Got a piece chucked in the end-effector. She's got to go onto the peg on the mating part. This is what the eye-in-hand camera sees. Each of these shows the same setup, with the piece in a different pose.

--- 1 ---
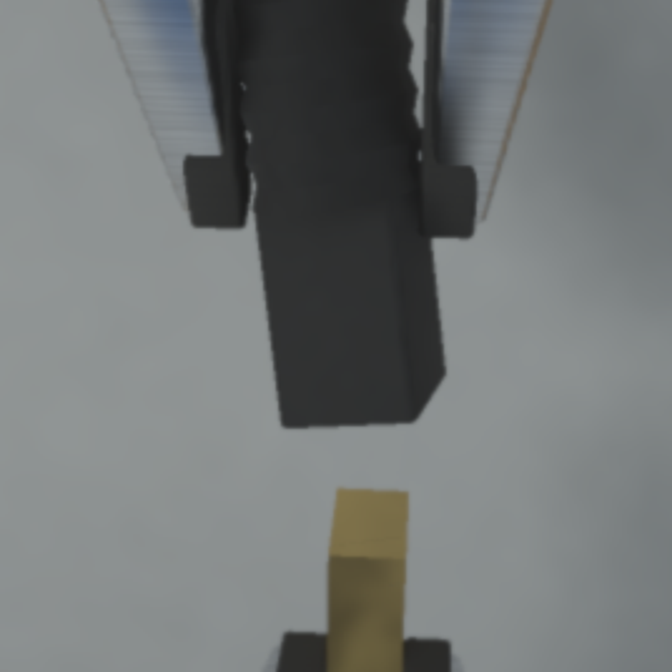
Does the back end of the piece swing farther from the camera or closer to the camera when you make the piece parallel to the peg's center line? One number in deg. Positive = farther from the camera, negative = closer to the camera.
-16
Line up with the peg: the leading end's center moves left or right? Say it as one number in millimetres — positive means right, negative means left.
+0.6
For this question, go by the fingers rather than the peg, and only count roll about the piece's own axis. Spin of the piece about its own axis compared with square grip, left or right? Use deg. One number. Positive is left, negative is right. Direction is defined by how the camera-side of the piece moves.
+11
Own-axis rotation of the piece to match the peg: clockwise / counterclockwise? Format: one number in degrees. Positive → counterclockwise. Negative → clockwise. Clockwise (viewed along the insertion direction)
+9
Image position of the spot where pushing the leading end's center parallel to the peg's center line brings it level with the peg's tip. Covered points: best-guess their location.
(364, 553)

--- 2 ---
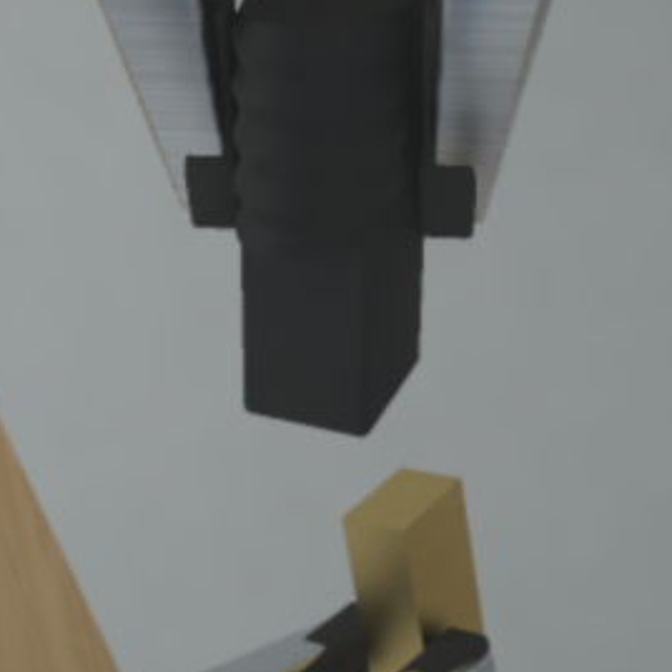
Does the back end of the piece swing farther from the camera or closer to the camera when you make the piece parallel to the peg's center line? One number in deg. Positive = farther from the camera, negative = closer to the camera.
+9
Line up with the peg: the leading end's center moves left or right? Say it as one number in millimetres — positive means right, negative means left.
+5.8
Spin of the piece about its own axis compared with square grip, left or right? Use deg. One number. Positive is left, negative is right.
+17
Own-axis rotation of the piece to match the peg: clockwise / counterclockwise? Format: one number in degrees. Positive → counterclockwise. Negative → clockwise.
-14
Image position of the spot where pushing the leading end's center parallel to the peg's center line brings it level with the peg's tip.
(360, 528)

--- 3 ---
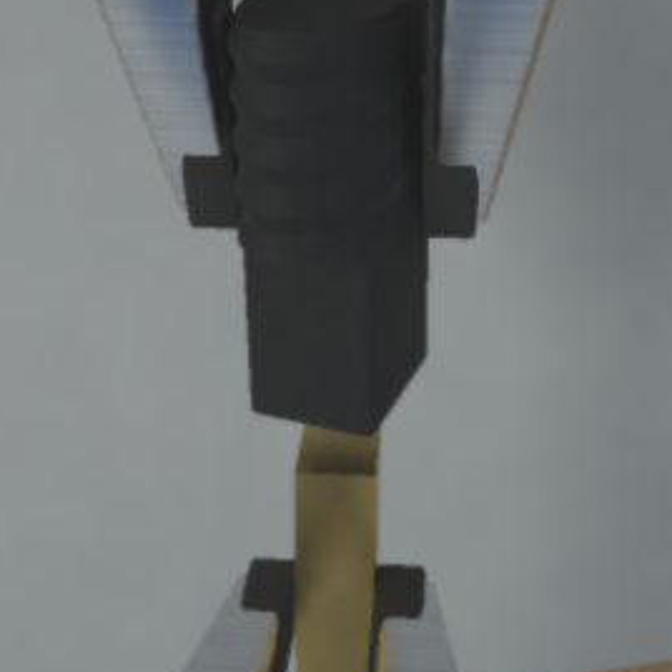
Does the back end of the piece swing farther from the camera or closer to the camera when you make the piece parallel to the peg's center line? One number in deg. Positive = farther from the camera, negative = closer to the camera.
+1
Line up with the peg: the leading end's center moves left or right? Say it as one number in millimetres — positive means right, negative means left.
-0.1
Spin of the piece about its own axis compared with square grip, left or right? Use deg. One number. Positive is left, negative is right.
+18
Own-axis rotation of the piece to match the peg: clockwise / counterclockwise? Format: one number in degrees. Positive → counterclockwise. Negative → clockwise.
+18
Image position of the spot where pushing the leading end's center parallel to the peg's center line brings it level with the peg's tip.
(341, 433)

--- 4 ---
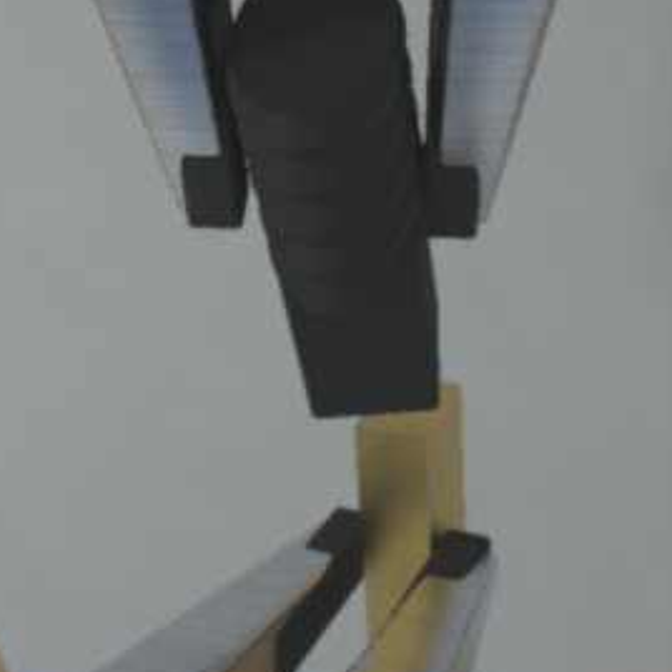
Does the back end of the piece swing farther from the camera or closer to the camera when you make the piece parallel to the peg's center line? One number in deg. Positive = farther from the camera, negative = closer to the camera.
+17
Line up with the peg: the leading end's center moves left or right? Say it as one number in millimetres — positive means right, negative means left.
+3.6
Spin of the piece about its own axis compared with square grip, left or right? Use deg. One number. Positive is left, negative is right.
-2
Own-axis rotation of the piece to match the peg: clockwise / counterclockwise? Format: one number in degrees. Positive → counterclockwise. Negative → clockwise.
-19
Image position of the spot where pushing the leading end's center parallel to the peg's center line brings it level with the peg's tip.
(380, 414)

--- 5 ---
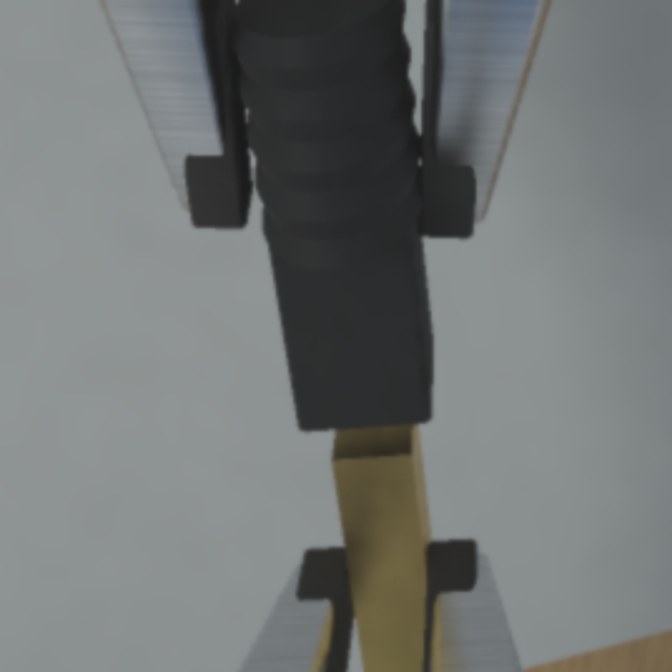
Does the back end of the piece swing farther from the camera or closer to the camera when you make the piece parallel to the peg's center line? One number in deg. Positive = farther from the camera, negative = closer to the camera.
0
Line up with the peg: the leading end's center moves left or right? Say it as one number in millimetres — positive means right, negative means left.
-0.1
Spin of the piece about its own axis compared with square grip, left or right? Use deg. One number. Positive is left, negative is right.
0
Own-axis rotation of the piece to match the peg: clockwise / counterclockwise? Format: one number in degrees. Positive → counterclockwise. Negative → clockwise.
0
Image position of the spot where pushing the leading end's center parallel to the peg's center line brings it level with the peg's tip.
(374, 424)

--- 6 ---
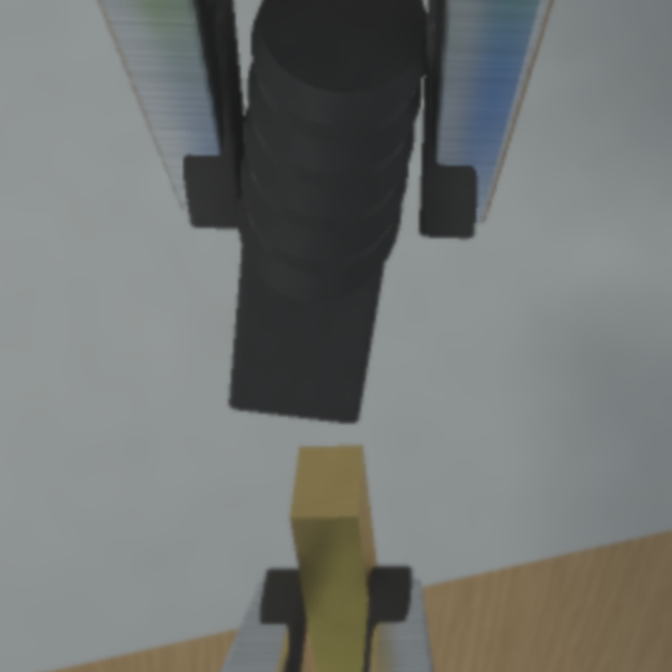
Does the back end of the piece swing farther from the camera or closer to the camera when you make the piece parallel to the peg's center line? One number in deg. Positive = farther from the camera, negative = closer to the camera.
+3
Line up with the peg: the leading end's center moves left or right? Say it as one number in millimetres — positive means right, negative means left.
+1.2
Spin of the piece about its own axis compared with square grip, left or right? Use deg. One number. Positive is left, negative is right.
-1
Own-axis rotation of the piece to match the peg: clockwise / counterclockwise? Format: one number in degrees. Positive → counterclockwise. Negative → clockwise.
0
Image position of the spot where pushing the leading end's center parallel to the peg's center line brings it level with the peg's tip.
(326, 532)

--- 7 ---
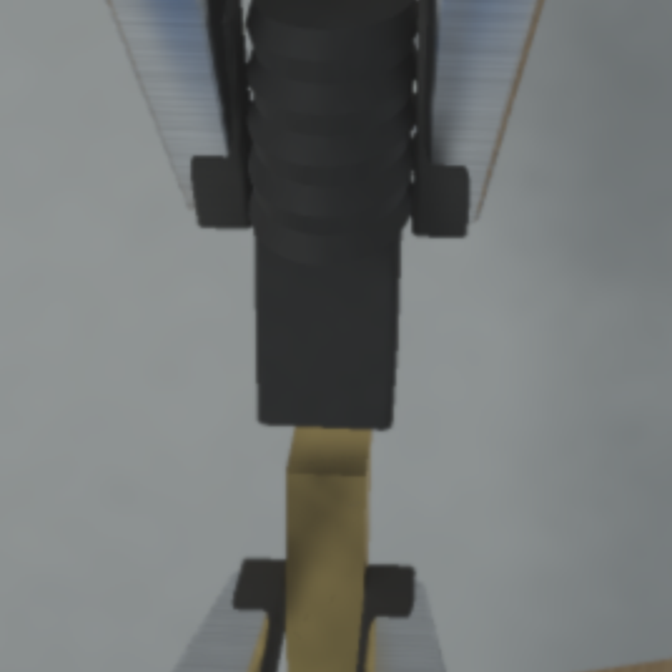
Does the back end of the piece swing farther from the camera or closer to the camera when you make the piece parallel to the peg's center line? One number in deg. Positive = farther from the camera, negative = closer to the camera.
0
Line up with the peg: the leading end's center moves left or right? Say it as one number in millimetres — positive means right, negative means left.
0.0
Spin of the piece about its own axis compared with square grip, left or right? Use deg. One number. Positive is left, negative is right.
0
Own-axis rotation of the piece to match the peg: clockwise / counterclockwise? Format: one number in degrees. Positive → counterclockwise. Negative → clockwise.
0
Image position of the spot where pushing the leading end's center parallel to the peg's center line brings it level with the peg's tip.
(330, 442)

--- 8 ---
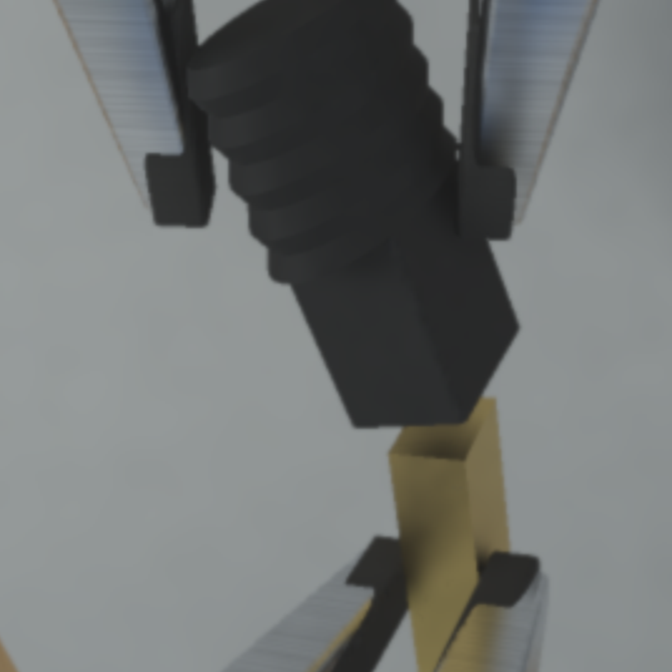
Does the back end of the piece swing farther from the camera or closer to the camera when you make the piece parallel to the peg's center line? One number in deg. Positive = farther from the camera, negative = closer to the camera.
-1
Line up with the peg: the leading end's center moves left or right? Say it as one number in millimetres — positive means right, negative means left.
-0.1
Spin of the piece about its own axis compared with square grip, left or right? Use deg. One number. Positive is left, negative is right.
+23
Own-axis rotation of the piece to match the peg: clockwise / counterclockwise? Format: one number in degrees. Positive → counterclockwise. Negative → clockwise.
+6
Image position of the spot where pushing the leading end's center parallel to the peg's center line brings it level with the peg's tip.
(444, 425)
